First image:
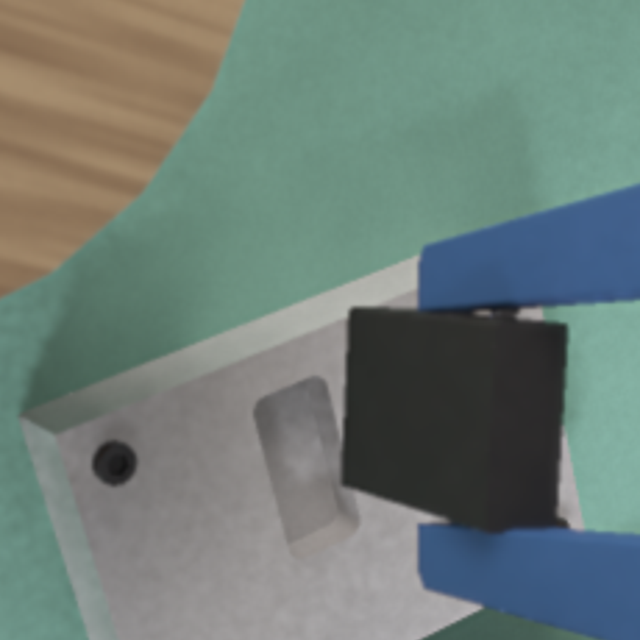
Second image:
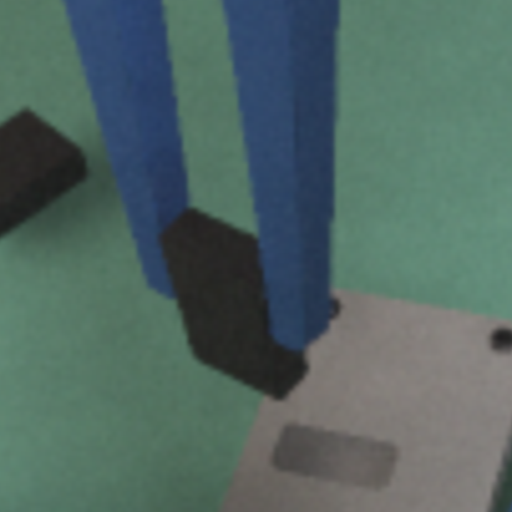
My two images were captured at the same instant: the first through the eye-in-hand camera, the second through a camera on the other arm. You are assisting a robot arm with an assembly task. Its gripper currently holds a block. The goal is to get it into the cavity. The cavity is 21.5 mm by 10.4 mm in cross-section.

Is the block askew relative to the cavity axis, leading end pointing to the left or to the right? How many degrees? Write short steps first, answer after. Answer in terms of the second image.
Leading end at (250,363)
20 mm back along its center line: (228,275)
If it were straight, that would be at (238,276)
The difference has a component of 9.8 px to the left
At about 6.61 px/mm, that's 9.8 / 6.61 = 1.5 mm
Its tail end leans asin(1.5 / 20) = 4° that way, so its leading end points to the right
So: 4° right
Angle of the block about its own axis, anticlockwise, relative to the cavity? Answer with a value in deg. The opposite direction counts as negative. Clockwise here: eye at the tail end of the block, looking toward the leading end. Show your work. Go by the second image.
Across its leading end, its midline runs from (235,379) to (265,347)
Matched to the cavity, that would run from (243,382) to (257,344)
So it's rolled about 20° clockwise
So: -20
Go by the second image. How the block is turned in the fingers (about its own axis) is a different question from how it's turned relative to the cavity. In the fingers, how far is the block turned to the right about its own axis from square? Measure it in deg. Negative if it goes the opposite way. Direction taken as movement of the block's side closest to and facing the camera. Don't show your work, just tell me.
1
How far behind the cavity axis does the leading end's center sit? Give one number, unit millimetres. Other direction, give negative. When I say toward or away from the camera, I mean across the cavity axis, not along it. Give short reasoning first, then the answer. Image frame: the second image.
The second image: leading end at (250,363), cavity at (334,456)
The first image: leading end at (376,397), cavity at (308,468)
Let g be the gap along the axis, d the offset away from the second image's camera, and s the offset to the right in the second image
s ≈ -12.6 mm
In the second image it looks 15.9 mm out along the axis: 0.6 g + 0.8 d + 0.03 s = 15.9
In the first image it looks -9.8 mm across the axis (down is positive): -0.9 d + 0.44 s = -9.8
Solving: g = 20.8 mm, d = 4.7 mm
So: 4.7
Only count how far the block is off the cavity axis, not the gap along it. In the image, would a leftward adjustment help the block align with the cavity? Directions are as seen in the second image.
No
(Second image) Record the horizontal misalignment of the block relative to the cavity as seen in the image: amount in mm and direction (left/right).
12.6 mm left
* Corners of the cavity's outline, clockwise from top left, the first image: (249,402), (324,370), (363,531), (292,564)
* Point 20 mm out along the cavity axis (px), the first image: (399,508)
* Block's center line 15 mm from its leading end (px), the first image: (456,413)
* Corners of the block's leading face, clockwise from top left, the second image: (220,325), (311,369), (281,403), (190,357)
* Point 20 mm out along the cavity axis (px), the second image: (329,382)
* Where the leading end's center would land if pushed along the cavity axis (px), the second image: (261,442)
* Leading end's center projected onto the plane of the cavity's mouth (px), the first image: (281,365)
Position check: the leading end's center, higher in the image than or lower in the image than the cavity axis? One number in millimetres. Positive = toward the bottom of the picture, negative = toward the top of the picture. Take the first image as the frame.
-10.2
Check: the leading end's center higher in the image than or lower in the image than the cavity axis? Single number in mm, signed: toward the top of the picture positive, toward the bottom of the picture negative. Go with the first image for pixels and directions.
10.2
